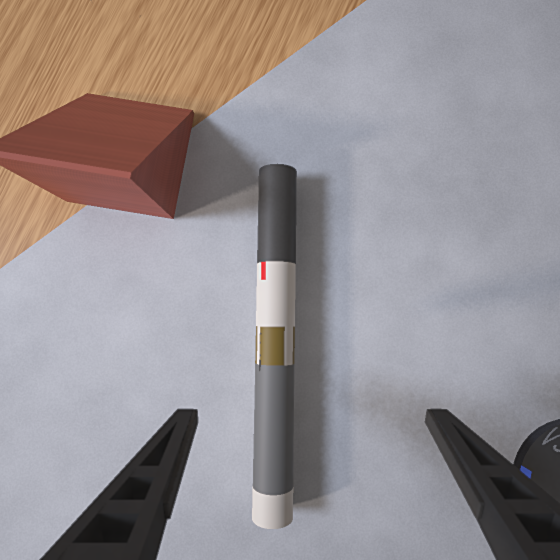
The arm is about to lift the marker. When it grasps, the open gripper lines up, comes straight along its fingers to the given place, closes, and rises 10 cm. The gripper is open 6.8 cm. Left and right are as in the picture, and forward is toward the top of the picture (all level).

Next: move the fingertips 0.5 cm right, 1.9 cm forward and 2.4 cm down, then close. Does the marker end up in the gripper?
No

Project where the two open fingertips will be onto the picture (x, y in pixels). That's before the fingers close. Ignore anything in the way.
[226, 344] and [411, 344]
